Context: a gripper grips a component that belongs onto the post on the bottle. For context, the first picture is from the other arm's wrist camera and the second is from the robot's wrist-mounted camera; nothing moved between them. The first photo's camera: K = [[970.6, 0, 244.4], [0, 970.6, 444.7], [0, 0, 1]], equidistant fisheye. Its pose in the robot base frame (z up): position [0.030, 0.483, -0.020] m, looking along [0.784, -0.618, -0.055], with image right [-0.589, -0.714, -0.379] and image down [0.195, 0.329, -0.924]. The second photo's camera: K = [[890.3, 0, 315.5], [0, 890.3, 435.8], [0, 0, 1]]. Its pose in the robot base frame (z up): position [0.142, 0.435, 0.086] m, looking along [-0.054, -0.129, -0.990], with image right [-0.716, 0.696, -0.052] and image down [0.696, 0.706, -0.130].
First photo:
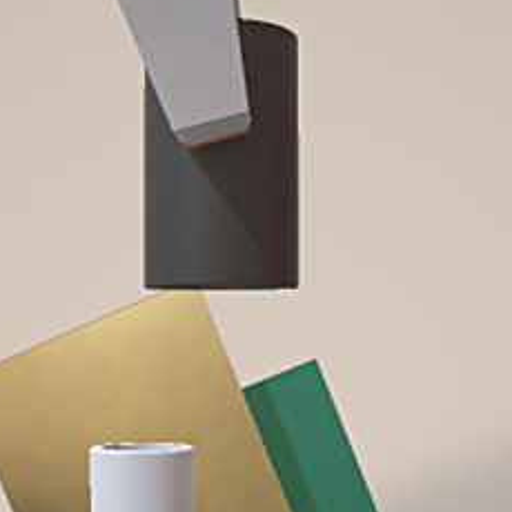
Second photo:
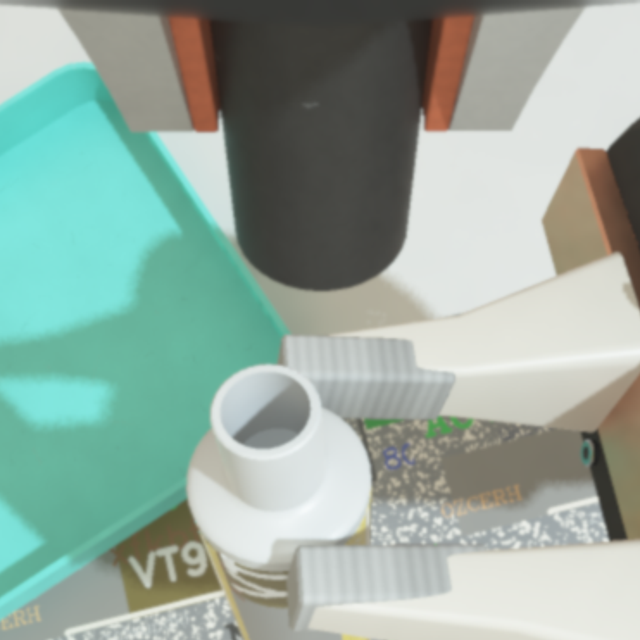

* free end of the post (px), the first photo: (142, 447)
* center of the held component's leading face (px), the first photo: (221, 288)
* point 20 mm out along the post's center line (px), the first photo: (141, 294)
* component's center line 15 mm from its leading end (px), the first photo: (221, 166)
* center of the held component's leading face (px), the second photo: (321, 225)
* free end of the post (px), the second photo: (265, 409)
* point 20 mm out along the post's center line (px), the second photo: (246, 308)
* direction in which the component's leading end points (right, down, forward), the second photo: [0.01, 0.50, 0.87]
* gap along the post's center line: 20 mm
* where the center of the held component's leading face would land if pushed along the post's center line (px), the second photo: (328, 334)
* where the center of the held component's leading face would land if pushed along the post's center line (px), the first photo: (221, 453)
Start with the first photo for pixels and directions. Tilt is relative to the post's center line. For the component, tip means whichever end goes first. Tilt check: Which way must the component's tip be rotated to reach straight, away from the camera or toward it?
The tip must be rotated 2.6° toward the camera.
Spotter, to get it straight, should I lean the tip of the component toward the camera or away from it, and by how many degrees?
Toward the camera, 2.6°
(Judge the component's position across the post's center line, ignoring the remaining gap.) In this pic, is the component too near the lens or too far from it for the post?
Too near
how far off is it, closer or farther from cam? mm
closer, 9 mm
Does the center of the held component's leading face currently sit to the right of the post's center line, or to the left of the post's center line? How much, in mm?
right, 10 mm
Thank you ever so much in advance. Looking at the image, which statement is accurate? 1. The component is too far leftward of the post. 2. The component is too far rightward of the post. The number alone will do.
2
